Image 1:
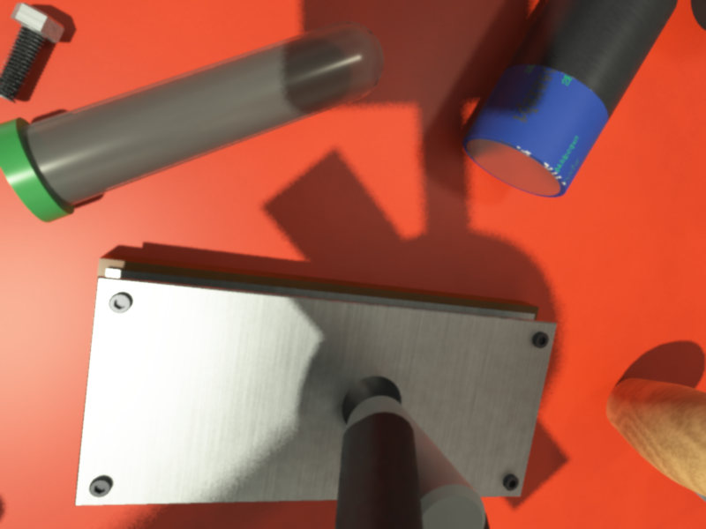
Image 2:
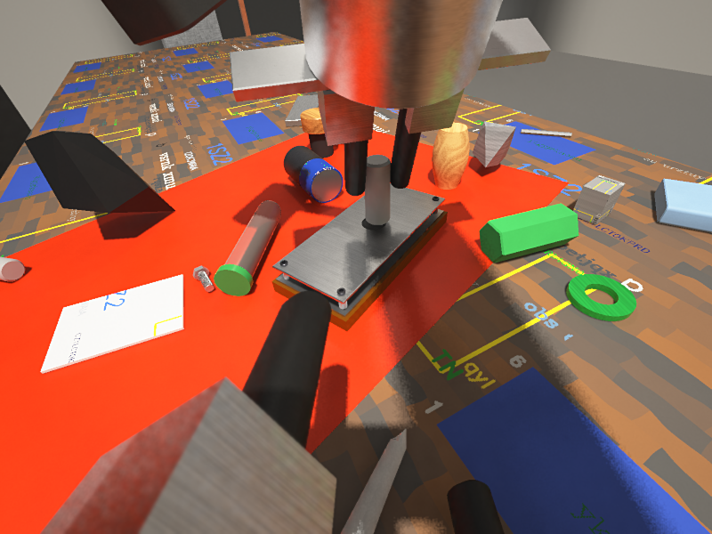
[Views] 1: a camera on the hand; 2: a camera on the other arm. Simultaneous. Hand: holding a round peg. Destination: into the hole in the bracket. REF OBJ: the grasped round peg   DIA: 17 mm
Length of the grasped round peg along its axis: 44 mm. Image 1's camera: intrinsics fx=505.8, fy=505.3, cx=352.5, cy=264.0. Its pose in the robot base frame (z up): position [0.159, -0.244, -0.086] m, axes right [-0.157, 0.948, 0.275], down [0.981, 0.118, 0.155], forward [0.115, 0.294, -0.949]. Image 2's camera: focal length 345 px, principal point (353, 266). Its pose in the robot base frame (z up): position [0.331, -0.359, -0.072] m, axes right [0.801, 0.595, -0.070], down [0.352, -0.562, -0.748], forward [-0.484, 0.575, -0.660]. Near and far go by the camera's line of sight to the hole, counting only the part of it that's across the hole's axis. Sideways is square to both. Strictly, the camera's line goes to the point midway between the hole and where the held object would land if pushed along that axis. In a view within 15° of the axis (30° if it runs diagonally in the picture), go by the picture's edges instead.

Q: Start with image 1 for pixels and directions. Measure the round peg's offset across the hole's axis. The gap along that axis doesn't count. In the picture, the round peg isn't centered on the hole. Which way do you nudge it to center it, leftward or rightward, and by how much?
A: Rightward, 2.1 mm
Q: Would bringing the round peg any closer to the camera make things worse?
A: No
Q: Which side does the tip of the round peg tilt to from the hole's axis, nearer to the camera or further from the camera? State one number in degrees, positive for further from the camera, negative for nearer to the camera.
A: 0
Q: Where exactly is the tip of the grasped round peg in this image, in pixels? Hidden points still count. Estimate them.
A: (375, 423)
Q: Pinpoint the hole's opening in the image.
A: (372, 405)
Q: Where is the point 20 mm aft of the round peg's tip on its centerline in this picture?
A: (402, 462)
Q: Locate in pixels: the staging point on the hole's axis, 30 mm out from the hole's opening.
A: (414, 462)
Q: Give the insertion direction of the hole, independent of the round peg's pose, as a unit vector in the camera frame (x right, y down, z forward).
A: [-0.28, -0.16, 0.95]
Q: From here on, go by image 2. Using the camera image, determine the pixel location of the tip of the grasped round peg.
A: (377, 219)
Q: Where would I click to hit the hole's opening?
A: (373, 222)
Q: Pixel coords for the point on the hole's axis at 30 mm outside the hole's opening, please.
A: (372, 184)
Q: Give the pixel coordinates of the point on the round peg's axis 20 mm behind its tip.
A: (377, 194)
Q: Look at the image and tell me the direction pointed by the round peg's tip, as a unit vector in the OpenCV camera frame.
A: [0.06, 0.75, 0.66]
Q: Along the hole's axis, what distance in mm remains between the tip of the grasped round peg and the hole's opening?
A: 3.8 mm
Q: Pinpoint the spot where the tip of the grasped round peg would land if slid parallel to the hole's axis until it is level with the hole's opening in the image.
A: (377, 224)
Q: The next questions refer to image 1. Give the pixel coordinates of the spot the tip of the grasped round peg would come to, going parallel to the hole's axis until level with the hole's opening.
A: (371, 417)
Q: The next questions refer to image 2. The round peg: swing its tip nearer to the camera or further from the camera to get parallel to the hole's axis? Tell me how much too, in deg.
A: 0 deg
